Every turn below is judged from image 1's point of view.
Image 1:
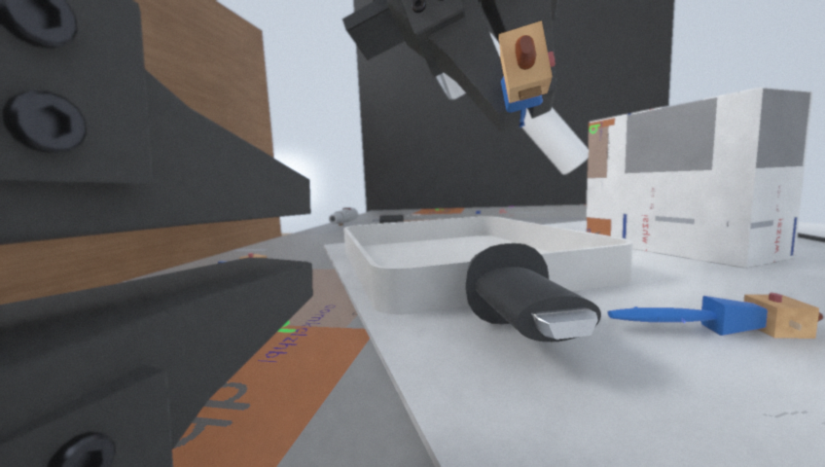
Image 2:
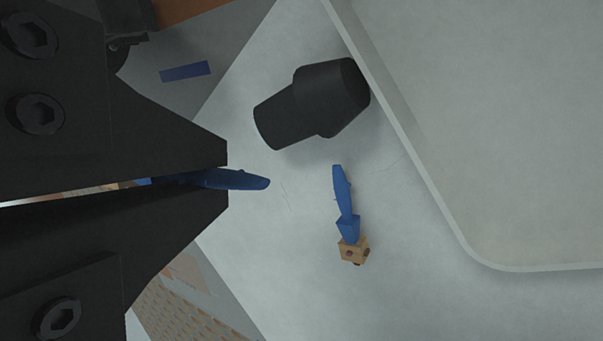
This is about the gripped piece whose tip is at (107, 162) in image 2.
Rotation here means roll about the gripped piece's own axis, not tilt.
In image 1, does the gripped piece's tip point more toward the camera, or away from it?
toward
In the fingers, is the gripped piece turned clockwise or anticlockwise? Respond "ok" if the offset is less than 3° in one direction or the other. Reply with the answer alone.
clockwise
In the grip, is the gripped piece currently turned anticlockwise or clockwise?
clockwise
